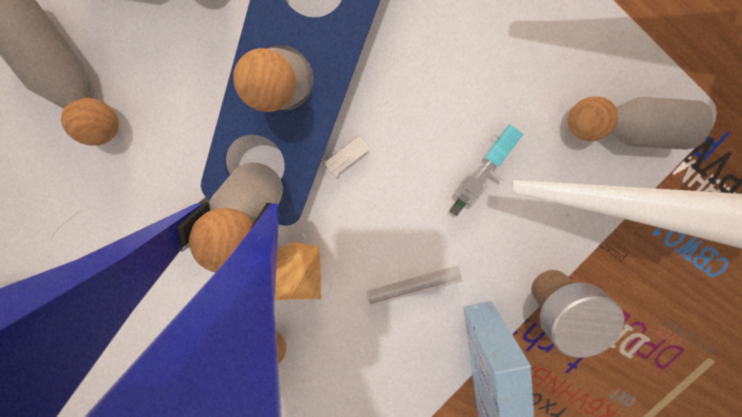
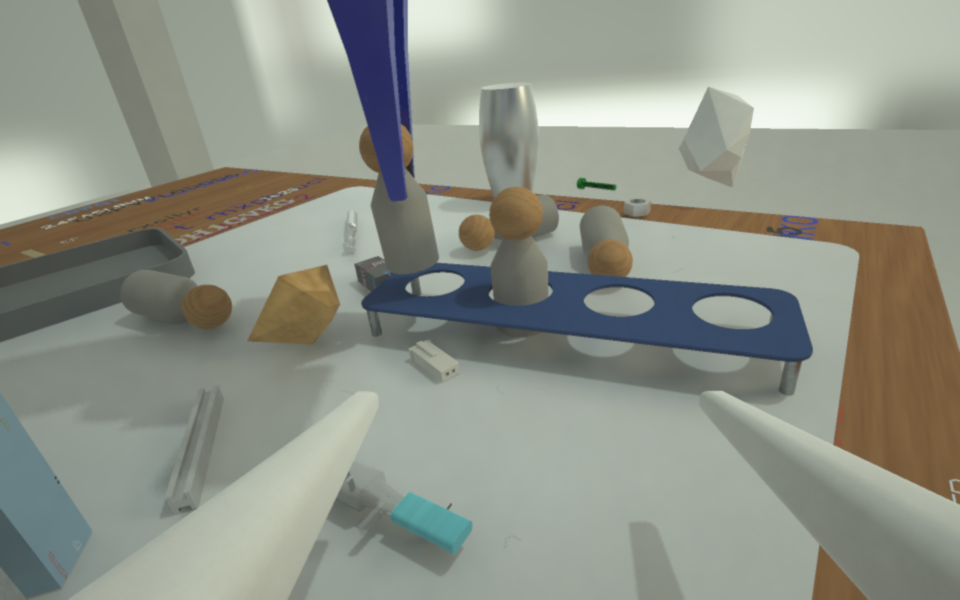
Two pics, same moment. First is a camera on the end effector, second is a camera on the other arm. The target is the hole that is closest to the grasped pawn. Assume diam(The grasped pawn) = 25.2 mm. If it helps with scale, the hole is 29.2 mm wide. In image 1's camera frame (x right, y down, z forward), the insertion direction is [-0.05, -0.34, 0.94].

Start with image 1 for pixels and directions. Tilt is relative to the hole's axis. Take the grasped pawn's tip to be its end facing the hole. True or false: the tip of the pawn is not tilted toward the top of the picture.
False
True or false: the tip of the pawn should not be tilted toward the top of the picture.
True
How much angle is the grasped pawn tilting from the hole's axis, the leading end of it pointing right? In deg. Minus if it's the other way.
-1
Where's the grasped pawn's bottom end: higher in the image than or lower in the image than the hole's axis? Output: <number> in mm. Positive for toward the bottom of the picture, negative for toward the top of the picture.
9
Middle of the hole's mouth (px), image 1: [254, 164]
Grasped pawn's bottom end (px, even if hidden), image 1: [256, 187]
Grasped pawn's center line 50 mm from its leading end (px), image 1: [228, 235]
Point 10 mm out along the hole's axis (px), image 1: [250, 169]
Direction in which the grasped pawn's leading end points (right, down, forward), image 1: [-0.07, -0.39, 0.92]
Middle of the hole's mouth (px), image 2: [434, 282]
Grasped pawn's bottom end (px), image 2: [413, 262]
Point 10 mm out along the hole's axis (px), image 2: [432, 263]
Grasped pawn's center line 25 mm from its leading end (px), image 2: [401, 212]
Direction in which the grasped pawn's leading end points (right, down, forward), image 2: [0.14, 0.86, 0.49]
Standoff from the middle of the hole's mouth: 12 mm
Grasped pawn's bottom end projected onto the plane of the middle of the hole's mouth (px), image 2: [416, 286]
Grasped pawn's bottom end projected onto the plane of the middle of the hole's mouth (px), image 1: [261, 180]
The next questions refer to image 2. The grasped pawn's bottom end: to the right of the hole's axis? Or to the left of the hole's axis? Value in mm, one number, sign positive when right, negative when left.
-9
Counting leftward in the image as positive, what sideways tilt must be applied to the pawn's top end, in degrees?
-3°
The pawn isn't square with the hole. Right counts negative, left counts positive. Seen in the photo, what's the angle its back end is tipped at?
3°
